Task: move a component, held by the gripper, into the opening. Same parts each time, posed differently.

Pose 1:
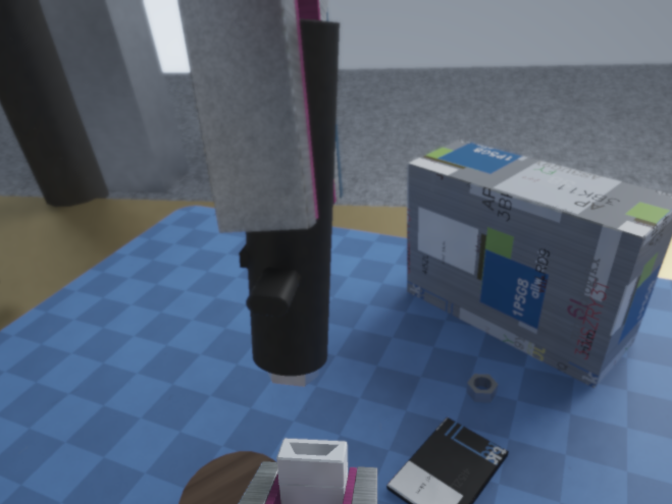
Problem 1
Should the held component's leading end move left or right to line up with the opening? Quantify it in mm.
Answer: right, 4 mm
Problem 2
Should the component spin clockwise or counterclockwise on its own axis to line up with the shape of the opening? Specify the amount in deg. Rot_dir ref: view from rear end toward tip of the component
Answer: 0°
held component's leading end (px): (290, 379)
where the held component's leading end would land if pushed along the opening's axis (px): (296, 461)
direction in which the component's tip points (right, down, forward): [-0.06, 0.86, 0.50]

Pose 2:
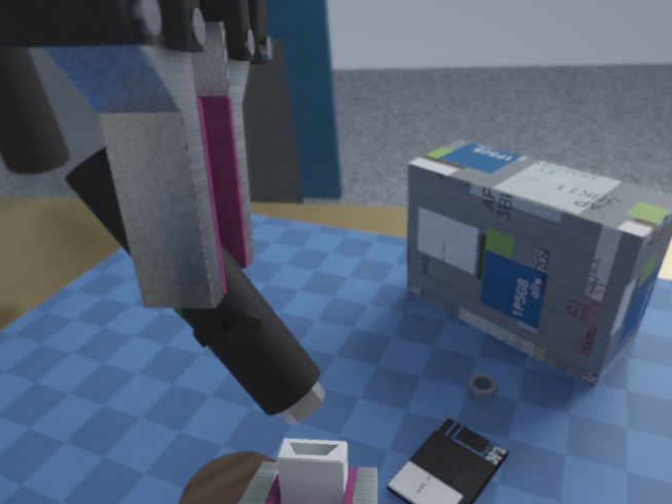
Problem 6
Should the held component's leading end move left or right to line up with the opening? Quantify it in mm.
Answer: 0 mm
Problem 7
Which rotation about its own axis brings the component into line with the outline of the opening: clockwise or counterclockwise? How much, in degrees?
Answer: clockwise, 32°
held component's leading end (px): (309, 410)
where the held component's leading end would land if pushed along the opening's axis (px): (311, 448)
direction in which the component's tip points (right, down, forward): [0.55, 0.77, 0.32]

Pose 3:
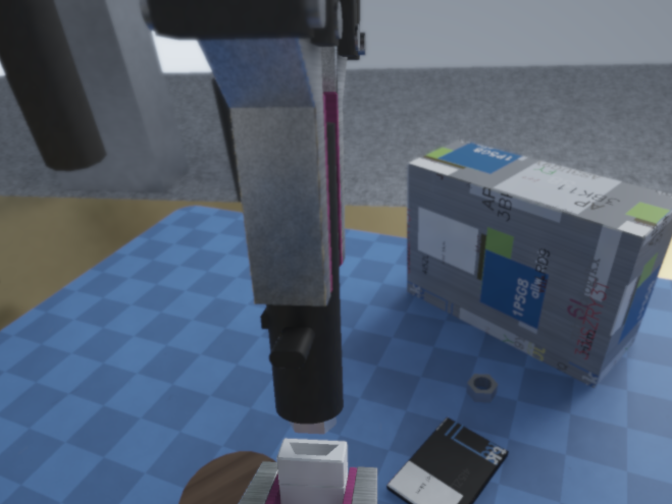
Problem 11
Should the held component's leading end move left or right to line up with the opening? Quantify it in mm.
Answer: 0 mm
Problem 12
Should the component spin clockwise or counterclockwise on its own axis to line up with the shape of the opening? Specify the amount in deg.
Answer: 0°
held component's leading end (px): (311, 428)
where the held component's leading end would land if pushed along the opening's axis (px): (312, 449)
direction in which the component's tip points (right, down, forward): [0.01, 0.92, 0.40]

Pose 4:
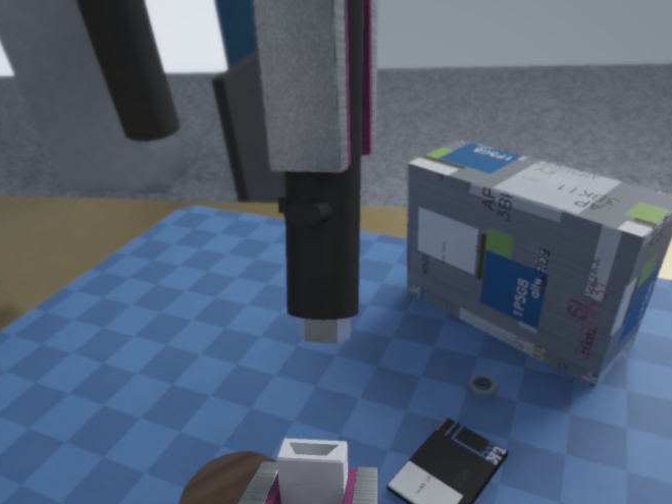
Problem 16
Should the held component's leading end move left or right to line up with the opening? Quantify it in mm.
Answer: left, 4 mm
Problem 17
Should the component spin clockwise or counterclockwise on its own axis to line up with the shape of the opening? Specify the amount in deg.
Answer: counterclockwise, 3°
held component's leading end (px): (322, 340)
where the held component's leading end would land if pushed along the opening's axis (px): (327, 445)
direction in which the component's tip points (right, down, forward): [-0.02, 0.97, 0.22]

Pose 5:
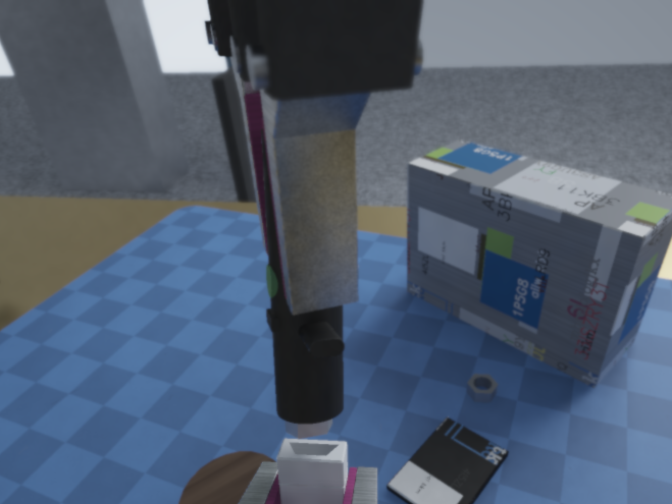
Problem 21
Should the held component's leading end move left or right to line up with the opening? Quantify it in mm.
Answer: 0 mm
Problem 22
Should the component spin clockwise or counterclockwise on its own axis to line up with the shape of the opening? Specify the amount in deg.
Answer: clockwise, 24°
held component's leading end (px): (311, 432)
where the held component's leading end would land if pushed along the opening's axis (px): (312, 449)
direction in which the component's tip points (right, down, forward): [0.00, 0.95, 0.31]

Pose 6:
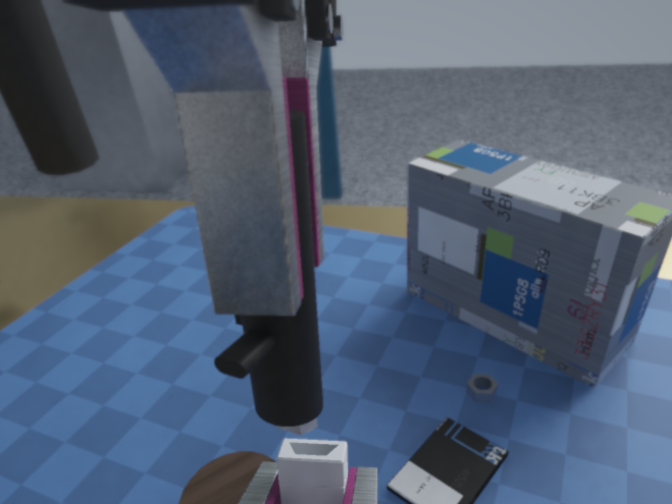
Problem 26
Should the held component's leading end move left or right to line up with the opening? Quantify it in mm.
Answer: right, 4 mm
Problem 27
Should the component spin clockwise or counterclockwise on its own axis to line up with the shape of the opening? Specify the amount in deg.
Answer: counterclockwise, 19°
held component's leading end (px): (291, 426)
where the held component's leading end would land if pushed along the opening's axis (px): (293, 455)
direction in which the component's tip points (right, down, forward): [0.01, 0.87, 0.50]

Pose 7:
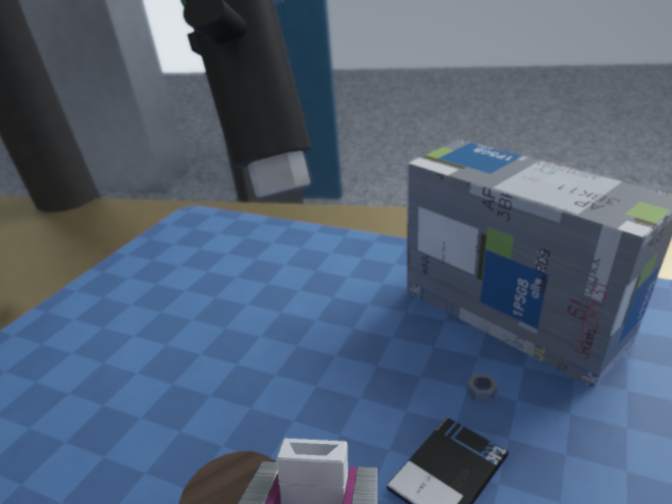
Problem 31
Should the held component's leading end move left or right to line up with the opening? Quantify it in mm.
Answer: right, 3 mm
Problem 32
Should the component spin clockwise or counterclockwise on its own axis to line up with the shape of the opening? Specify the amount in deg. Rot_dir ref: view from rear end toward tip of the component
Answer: 0°
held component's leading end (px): (281, 191)
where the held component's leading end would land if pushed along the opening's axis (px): (299, 443)
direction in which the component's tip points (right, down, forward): [0.24, 0.95, 0.21]

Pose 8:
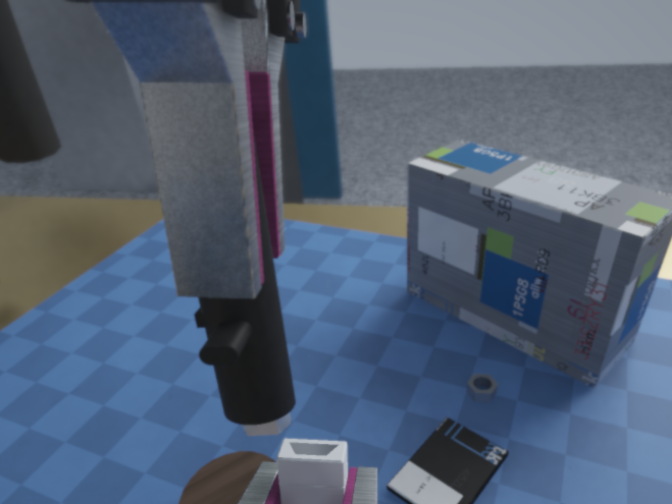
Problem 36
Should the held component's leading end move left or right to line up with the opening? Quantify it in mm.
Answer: right, 10 mm
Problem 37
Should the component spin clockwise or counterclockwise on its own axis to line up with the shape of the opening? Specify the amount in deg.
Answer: clockwise, 3°
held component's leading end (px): (264, 430)
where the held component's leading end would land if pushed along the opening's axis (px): (268, 464)
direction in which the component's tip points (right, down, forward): [0.08, 0.92, 0.39]
